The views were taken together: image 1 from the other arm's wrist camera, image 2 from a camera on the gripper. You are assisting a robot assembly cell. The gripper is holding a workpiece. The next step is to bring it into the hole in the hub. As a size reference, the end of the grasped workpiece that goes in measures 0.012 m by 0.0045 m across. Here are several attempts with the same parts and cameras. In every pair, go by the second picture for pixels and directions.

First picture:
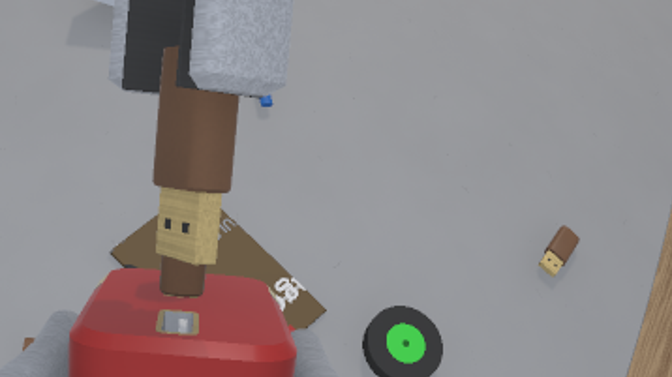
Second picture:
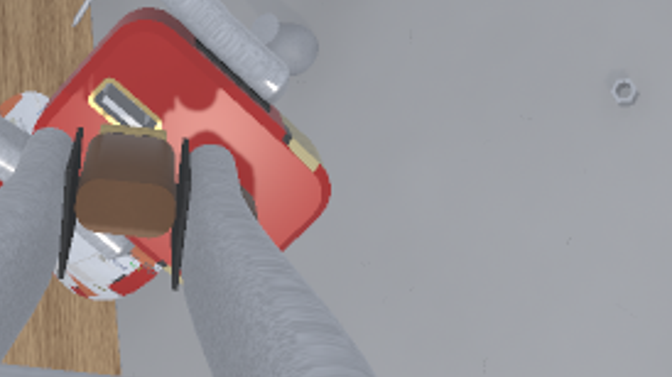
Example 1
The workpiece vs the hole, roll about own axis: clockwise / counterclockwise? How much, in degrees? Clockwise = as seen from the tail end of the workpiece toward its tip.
counterclockwise, 36°

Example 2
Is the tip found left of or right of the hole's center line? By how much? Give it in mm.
right, 2.5 mm

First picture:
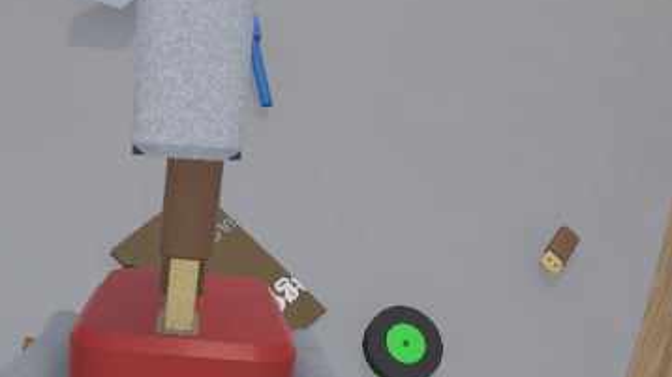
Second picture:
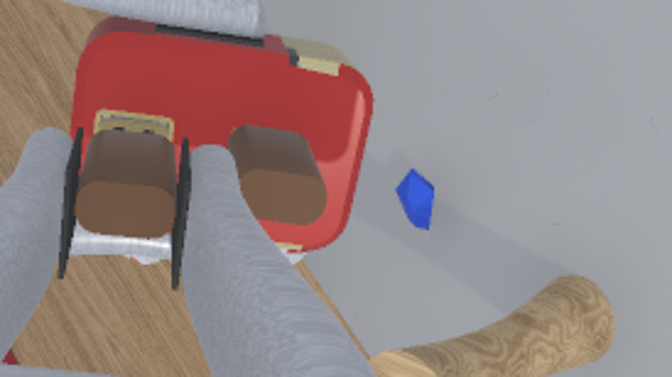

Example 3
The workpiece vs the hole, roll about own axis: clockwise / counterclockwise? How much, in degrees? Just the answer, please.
counterclockwise, 2°

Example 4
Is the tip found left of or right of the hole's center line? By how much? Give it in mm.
0.0 mm

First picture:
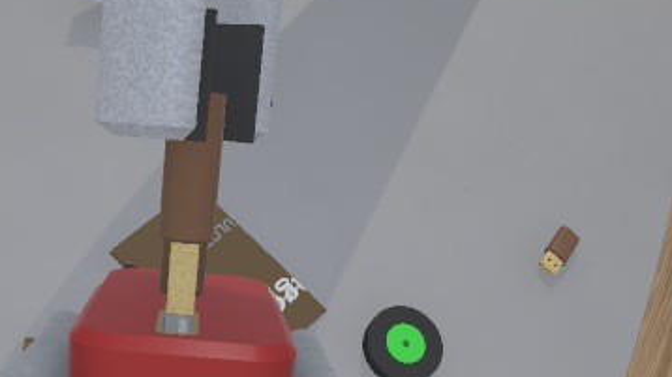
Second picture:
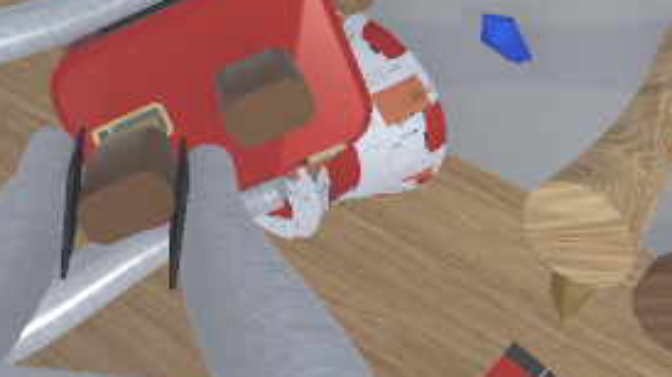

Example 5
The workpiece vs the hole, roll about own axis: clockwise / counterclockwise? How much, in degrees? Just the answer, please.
0°

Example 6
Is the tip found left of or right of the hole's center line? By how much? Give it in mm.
right, 0.1 mm

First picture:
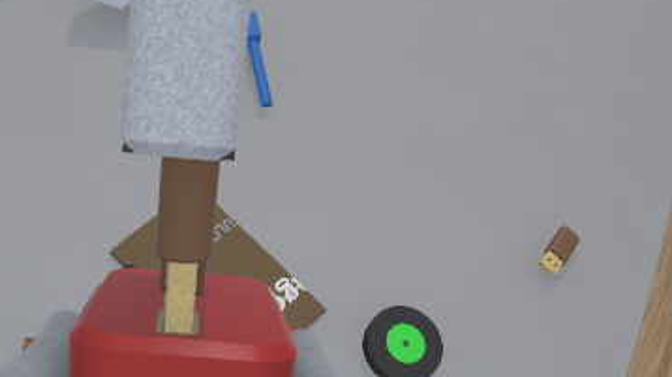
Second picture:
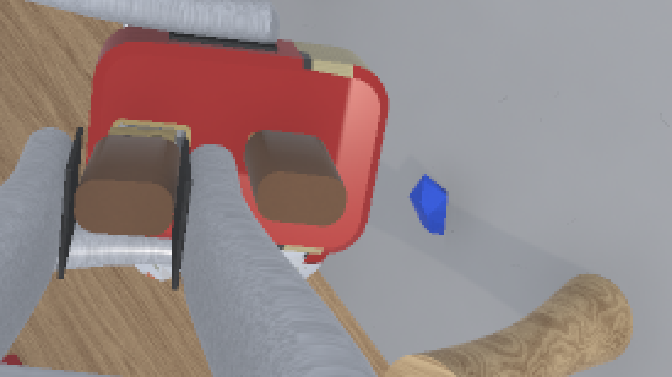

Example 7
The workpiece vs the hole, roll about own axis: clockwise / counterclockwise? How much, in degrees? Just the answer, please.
counterclockwise, 4°

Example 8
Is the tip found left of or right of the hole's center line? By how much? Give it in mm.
left, 1.5 mm

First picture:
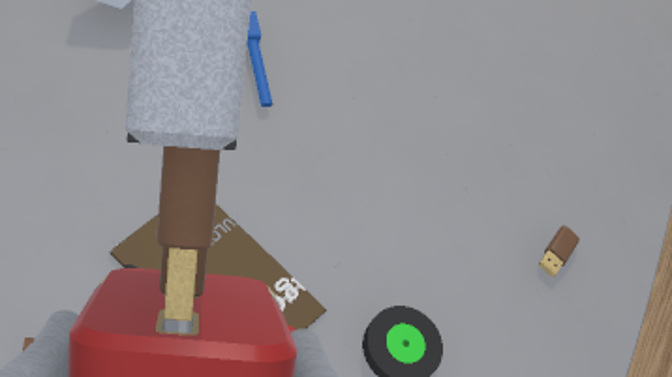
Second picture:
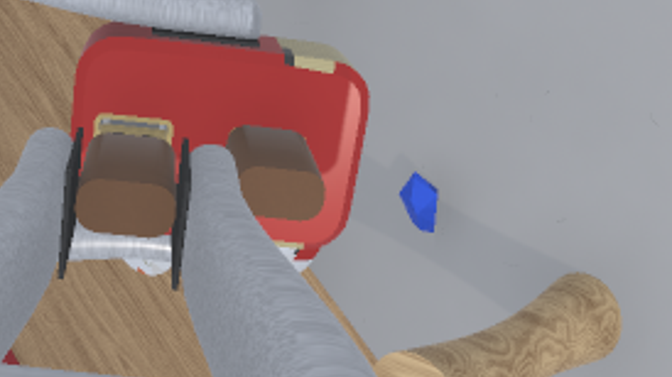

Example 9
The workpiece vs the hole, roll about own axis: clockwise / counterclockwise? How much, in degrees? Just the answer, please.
0°

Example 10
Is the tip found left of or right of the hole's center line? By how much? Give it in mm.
0.0 mm

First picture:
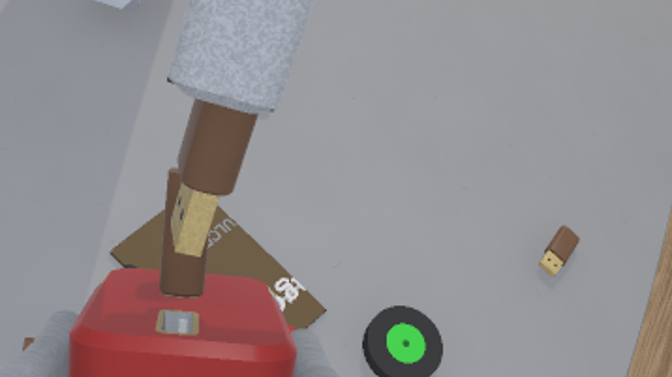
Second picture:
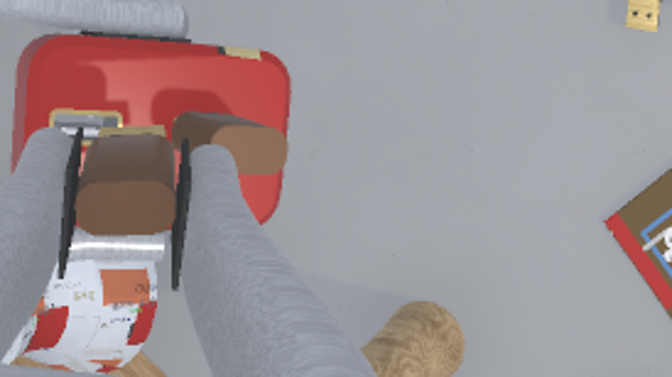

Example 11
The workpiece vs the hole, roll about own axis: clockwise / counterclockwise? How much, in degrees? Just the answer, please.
counterclockwise, 9°

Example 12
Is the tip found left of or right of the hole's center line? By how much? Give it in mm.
right, 6.0 mm
